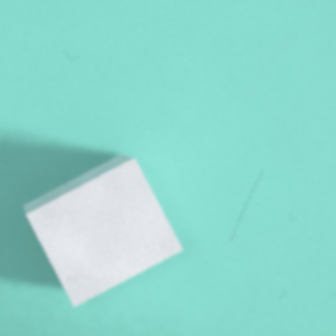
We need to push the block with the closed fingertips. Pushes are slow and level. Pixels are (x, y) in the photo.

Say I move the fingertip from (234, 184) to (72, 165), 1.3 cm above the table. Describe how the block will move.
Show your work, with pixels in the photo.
In the photo, it goes mostly left.
The center of mass is at (99, 226).
The push's line passes above the center of mass.
Pushing left, above the center of mass, turns it counterclockwise.
Answer: It slides, and turns counterclockwise by about 40° (seen from above).
